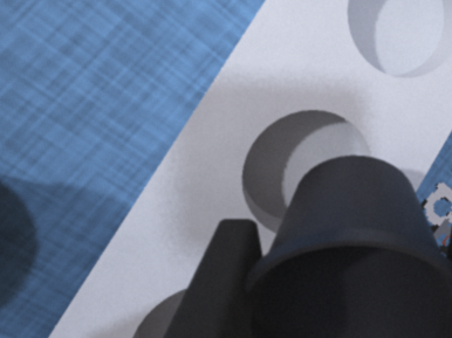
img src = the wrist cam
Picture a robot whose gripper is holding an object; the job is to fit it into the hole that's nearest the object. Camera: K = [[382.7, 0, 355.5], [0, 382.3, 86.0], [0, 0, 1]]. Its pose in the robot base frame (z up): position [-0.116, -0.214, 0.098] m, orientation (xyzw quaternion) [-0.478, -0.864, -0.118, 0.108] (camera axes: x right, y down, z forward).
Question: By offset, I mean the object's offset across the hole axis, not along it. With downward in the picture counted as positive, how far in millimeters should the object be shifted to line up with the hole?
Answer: -3.3 mm
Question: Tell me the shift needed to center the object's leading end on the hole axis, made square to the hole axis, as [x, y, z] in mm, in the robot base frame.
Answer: [1.2, -8.0, 0.0]
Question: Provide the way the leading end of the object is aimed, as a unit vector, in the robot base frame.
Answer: [-0.48, 0.02, -0.88]
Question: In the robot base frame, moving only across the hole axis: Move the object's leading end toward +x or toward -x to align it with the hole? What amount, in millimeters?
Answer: +x, 1.2 mm
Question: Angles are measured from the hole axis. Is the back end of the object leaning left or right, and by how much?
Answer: Left, 16°
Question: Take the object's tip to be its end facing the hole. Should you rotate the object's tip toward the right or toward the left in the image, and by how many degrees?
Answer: Toward the left, 16°
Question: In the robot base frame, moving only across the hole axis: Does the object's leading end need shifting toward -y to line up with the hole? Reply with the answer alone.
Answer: yes
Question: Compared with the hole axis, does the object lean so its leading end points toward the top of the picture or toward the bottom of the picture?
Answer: up
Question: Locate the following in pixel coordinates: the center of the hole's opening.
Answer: (310, 175)
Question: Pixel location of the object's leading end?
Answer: (354, 202)
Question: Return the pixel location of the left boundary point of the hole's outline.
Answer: (241, 182)
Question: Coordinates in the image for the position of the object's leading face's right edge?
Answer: (414, 207)
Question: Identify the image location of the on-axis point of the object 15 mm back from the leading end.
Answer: (354, 266)
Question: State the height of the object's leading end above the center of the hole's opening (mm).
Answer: 9.9 mm
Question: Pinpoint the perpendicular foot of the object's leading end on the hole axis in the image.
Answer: (320, 190)
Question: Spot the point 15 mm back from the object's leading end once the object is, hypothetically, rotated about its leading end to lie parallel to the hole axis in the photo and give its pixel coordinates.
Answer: (380, 236)
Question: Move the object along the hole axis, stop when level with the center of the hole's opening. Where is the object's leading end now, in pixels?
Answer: (342, 185)
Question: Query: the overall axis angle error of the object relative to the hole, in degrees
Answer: 29°
